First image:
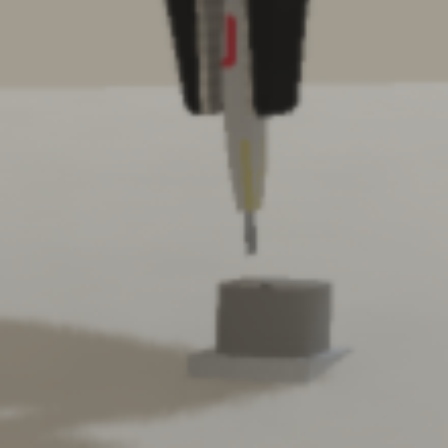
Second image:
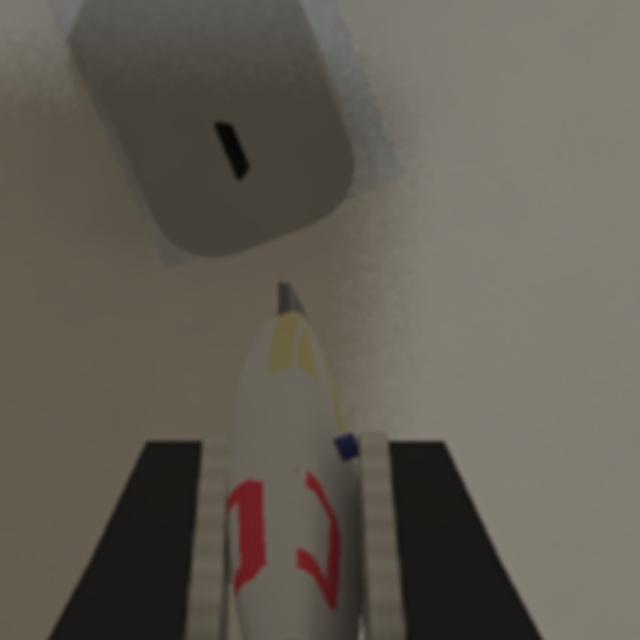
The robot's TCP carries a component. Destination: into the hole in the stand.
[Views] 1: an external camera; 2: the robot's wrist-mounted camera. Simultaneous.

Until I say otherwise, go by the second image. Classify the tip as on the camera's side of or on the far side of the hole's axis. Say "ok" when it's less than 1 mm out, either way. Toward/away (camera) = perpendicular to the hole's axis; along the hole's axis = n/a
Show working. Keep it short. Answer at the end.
The second image: tip at (295, 304), hole at (233, 149)
The first image: tip at (251, 254), hole at (266, 284)
Let g be the gap along the axis, d the offset away from the second image's camera, and s the offset to the right in the second image
s ≈ 4.0 mm
In the second image it looks 10.8 mm out along the axis: 0.26 g + 0.96 d - 0.05 s = 10.8
In the first image it looks 4.7 mm out along the axis: 1.0 g - 0.06 d - 0.04 s = 4.7
Solving: g = 5.5 mm, d = 10.0 mm
Final answer: far side
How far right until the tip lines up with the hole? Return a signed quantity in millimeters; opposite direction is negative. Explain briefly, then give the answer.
Tip at (295, 304), hole at (233, 149)
Gap along the axis ≈ 5.6 mm
Pushed straight in, it lands at (293, 278)
Its miss has a component of 55.1 px right
Scale that way ≈ 13.78 px/mm
Offset = 55.1 / 13.78 = 4.0 mm
Final answer: -4.0
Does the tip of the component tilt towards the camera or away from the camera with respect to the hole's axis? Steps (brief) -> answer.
If it were straight, the component would be seen about 20° from end-on
It's seen about 25° from end-on
Its back end leans 25 - 20 = 5° away from the camera, so its tip points towards the camera
Final answer: towards
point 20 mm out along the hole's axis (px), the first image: (271, 160)
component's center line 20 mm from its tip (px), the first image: (246, 129)
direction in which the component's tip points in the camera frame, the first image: [0.04, 0.99, 0.16]
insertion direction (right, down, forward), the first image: [-0.04, 0.99, 0.10]
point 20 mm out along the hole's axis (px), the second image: (231, 234)
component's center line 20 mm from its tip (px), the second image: (295, 449)
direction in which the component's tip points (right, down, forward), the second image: [0.00, -0.28, 0.96]
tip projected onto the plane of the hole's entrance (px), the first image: (250, 288)
